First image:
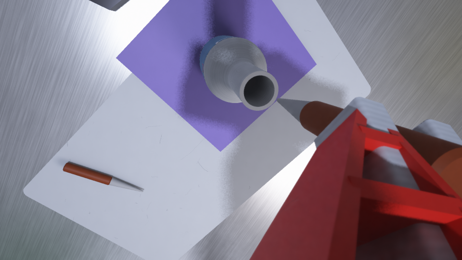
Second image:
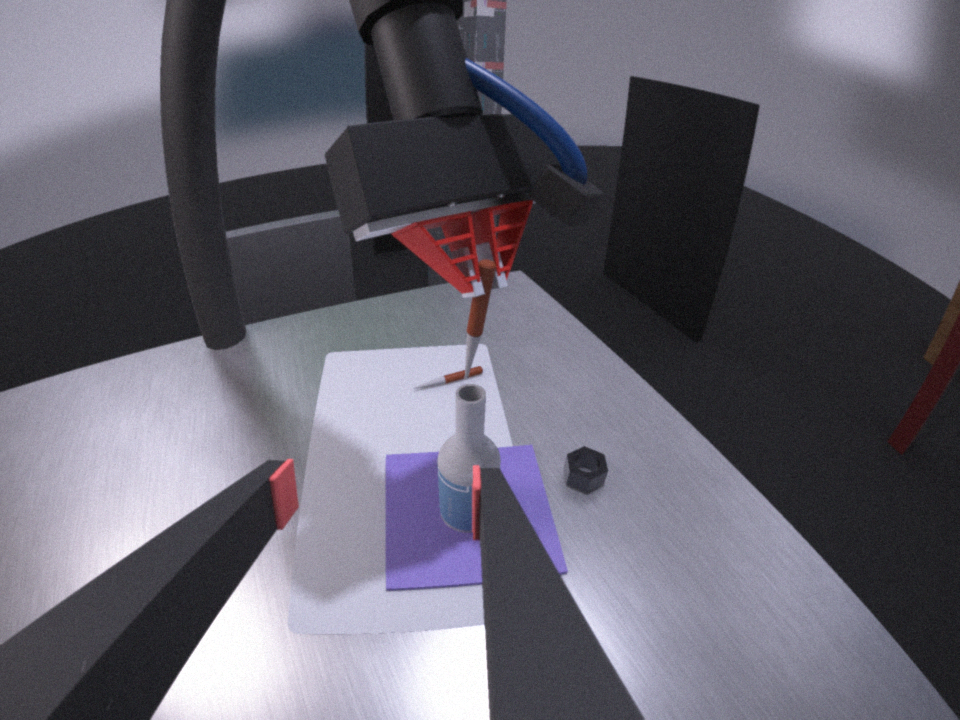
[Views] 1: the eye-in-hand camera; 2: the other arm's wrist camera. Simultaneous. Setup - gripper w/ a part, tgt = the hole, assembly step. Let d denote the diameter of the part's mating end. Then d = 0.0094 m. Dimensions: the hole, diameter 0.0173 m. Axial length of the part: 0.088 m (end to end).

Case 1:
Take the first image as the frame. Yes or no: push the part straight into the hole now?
No. Swing the part's tail end 2 degrees right and 7 degrees down in the image, pivoting on its tip. Shift the part 5.2 mm left. Then slide it straight in.
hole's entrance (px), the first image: (259, 91)
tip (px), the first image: (278, 99)
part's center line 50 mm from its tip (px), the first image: (330, 123)
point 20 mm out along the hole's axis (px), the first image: (270, 101)
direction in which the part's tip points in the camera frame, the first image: [-0.13, -0.27, 0.95]
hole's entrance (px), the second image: (470, 393)
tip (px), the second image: (465, 378)
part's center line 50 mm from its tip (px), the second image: (477, 317)
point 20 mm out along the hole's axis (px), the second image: (471, 371)
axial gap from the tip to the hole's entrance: 16.1 mm
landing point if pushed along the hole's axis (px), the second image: (465, 396)
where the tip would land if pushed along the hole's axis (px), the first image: (268, 92)
